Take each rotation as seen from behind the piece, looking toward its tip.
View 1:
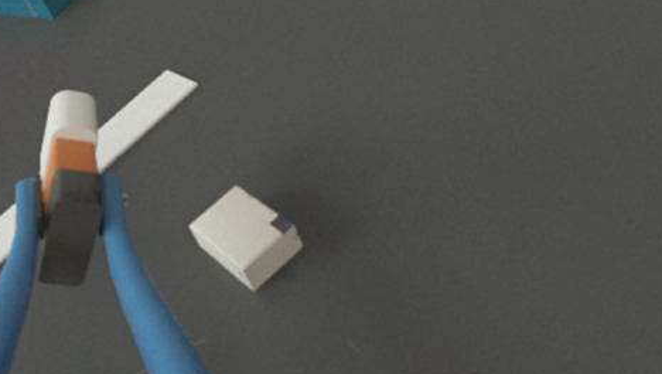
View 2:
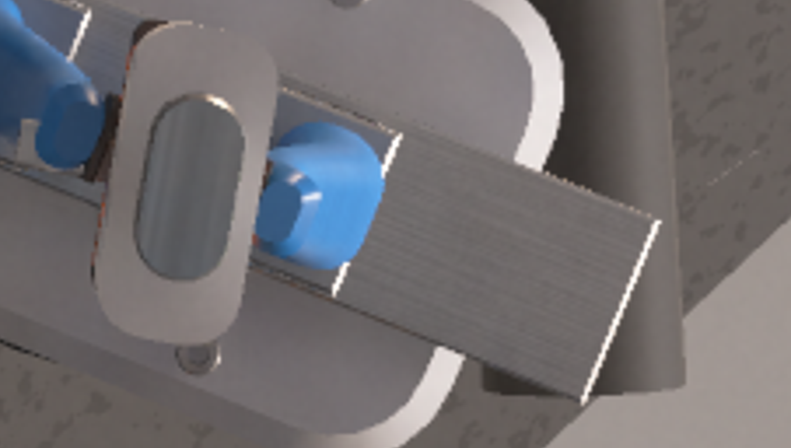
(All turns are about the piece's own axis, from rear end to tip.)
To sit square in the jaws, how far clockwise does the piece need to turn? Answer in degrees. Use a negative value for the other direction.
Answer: -11.9
